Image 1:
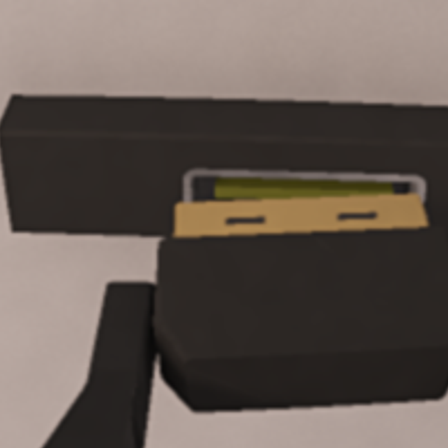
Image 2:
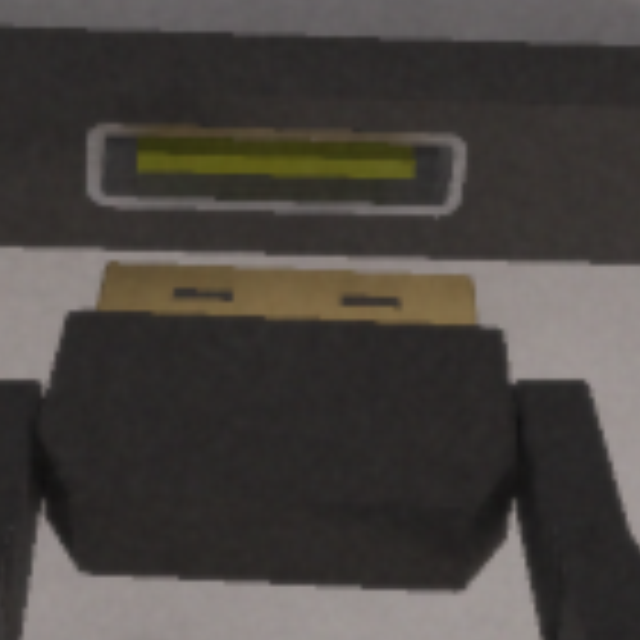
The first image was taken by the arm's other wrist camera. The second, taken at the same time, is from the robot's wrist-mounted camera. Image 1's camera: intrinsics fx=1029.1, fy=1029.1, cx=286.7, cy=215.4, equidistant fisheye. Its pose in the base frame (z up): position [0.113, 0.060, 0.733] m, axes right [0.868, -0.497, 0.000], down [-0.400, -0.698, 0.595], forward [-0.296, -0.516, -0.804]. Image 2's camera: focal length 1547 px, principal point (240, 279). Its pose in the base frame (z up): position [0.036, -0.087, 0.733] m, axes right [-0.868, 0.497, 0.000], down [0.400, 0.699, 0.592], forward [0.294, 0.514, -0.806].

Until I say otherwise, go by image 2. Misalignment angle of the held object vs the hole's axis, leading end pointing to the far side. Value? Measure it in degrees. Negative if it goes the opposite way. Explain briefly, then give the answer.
Leading end at (288, 295)
30 mm back along its center line: (270, 537)
If it were straight, that would be at (298, 539)
The difference has a component of 2.2 px to the near side
At about 9.54 px/mm, that's 2.2 / 9.54 = 0.2 mm
Its rear end leans asin(0.2 / 30) = 0° that way
Answer: 0
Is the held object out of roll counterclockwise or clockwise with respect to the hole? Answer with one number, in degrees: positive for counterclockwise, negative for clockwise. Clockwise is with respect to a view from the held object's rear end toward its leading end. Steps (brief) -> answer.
Across its leading end, its midline runs from (106, 288) to (471, 303)
Matched to the hole, that would run from (106, 283) to (471, 308)
So it's rolled about 2° counterclockwise
Answer: 2
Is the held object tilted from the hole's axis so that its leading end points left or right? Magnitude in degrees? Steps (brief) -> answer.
Leading end at (288, 295)
30 mm back along its center line: (270, 537)
If it were straight, that would be at (298, 539)
The difference has a component of 27.0 px left
At about 13.51 px/mm, that's 27.0 / 13.51 = 2.0 mm
Its rear end leans asin(2.0 / 30) = 4° that way, so its leading end points right
Answer: right, 4 degrees
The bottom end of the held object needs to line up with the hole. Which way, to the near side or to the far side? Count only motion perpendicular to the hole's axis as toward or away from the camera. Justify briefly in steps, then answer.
Image 2: leading end at (288, 295), hole at (275, 170)
Image 1: leading end at (298, 216), hole at (304, 197)
Let g be the gap along the axis, d the offset away from image 2's camera, and s the offset to the right in image 2
s ≈ 0.7 mm
In image 2 it looks 11.2 mm out along the axis: 0.53 g + 0.84 d = 11.2
In image 1 it looks 2.5 mm out along the axis: 0.58 g - 0.81 d + 0.01 s = 2.5
Solving: g = 12.2 mm, d = 5.6 mm
Answer: near side
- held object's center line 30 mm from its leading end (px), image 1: (318, 377)
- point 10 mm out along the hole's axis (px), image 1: (305, 239)
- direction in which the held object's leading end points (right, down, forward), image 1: [-0.07, -0.60, 0.80]
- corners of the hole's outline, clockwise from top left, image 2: (97, 133), (456, 144), (447, 206), (99, 196)
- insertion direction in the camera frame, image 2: [0.00, -0.59, 0.81]
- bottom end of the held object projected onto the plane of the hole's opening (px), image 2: (284, 219)
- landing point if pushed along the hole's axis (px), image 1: (297, 166)
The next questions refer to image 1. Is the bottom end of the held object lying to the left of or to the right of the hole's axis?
left
